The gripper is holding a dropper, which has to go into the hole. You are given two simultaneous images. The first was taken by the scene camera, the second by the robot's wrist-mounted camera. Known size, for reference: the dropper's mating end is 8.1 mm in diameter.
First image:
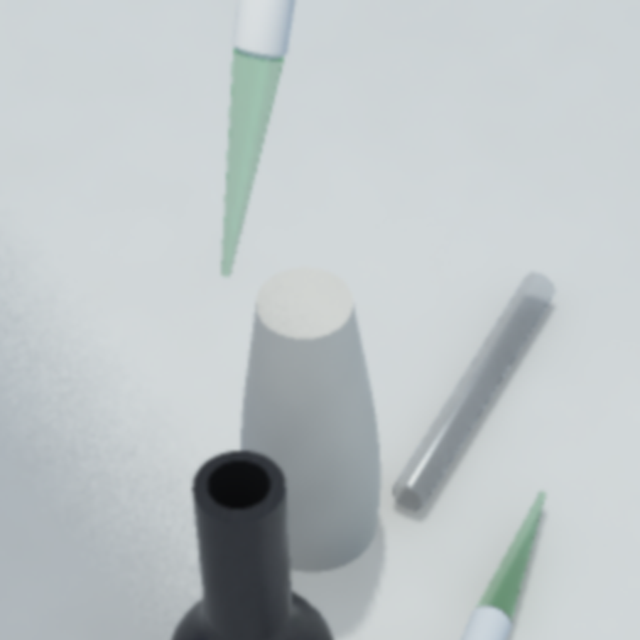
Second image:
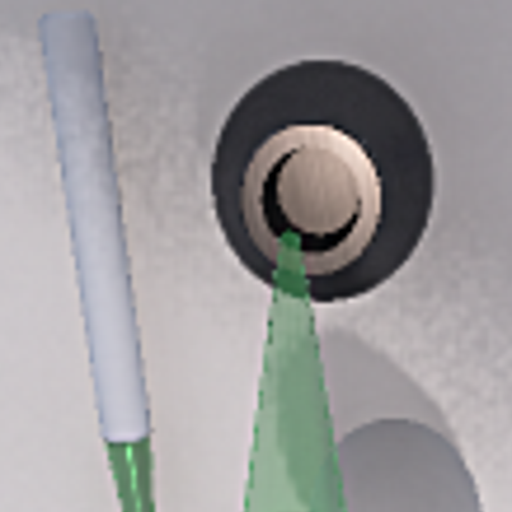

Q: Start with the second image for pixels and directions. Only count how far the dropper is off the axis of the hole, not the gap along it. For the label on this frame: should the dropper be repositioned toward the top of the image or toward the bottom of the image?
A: Top
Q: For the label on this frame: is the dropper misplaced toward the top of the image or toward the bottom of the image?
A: Bottom
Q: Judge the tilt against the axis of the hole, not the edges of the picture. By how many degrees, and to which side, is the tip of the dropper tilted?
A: 2° to the left
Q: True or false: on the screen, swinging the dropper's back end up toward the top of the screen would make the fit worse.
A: False
